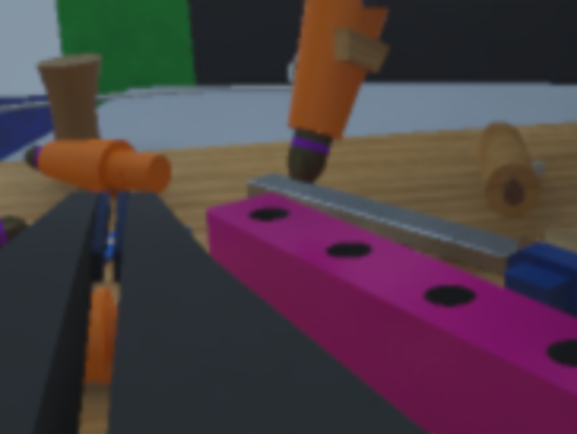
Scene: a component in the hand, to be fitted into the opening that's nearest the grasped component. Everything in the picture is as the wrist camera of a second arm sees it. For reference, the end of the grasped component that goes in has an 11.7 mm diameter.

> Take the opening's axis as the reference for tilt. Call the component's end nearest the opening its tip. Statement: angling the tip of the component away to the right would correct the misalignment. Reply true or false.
true

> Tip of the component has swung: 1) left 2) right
1

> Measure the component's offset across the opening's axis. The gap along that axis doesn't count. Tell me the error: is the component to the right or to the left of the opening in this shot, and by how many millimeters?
To the right, 10.0 millimeters

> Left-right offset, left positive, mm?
-10.0 mm

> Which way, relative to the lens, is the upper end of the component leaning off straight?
Away from the lens

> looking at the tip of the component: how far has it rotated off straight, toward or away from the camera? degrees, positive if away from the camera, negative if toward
-19°

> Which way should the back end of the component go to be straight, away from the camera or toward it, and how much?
Toward the camera, 19 degrees.
